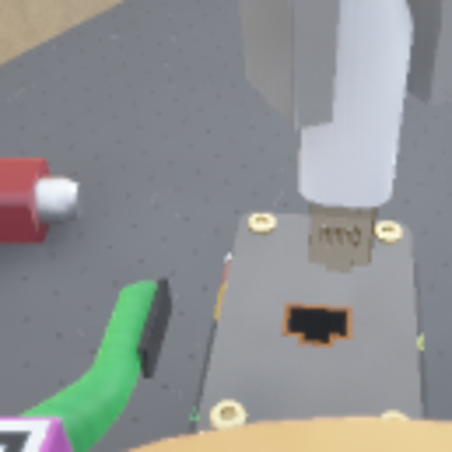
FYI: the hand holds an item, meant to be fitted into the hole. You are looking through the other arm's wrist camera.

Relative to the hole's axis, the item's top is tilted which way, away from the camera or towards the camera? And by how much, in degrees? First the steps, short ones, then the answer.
Tip at (339,255)
30 mm back along its center line: (351,109)
If it were straight, that would be at (351,117)
The difference has a component of 9.3 px away from the camera
At about 3.22 px/mm, that's 9.3 / 3.22 = 2.9 mm
Its top leans asin(2.9 / 30) = 6° that way, so its tip points towards the camera
=> 6° away
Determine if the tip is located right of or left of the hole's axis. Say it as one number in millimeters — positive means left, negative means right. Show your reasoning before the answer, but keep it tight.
Tip at (339,255), hole at (317,321)
Gap along the axis ≈ 17.7 mm
Pushed straight in, it lands at (333,319)
Its miss has a component of 15.8 px right
Scale that way ≈ 4.88 px/mm
Offset = 15.8 / 4.88 = 3.2 mm
=> -3.2
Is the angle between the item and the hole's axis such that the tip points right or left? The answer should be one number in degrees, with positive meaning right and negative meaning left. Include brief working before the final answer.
Tip at (339,255)
30 mm back along its center line: (351,109)
If it were straight, that would be at (351,117)
The difference has a component of 0.0 px right
At about 6.14 px/mm, that's 0.0 / 6.14 = 0.0 mm
Its top leans asin(0.0 / 30) = 0° that way
=> 0
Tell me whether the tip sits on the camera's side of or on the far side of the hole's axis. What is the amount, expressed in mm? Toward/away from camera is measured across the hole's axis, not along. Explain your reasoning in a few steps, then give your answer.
Tip at (339,255), hole at (317,321)
Gap along the axis ≈ 17.7 mm
Pushed straight in, it lands at (333,319)
Its miss has a component of 3.4 px away from the camera
Scale that way ≈ 3.58 px/mm
Offset = 3.4 / 3.58 = 0.9 mm
=> 0.9 mm to the far side
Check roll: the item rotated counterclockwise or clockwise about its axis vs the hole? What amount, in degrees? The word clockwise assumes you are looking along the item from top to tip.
1° counterclockwise
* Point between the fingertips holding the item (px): (352,89)
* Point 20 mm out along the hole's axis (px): (322,248)
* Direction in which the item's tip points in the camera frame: [-0.07, 0.80, 0.60]
